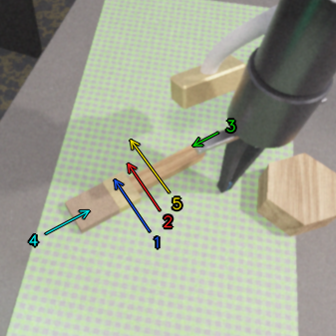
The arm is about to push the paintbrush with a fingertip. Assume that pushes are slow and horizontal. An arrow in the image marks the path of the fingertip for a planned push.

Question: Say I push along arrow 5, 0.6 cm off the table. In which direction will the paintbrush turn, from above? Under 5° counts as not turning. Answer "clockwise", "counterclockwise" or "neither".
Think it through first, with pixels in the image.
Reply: The push goes from (169, 192) to (130, 140).
In the image, it goes mostly up.
The center of mass is at (131, 186).
The push's line passes right of the center of mass.
Pushing up, right of the center of mass, turns it counterclockwise.
Answer: counterclockwise
